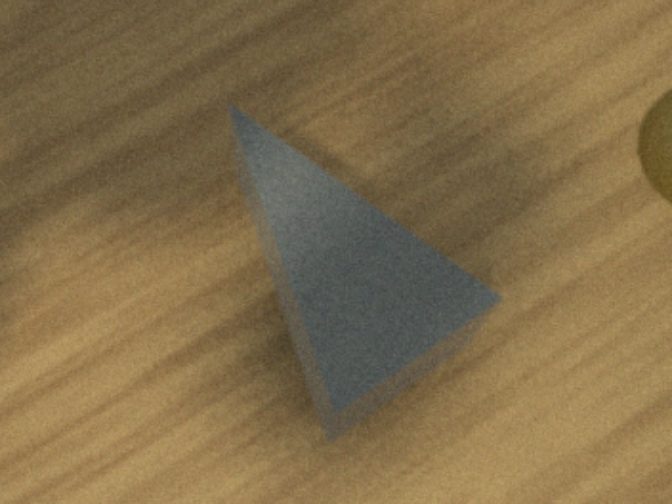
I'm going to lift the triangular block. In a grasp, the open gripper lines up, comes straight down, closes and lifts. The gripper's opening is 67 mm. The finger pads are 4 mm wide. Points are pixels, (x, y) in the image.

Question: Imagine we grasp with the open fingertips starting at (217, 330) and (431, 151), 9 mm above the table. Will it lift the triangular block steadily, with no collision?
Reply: Yes.
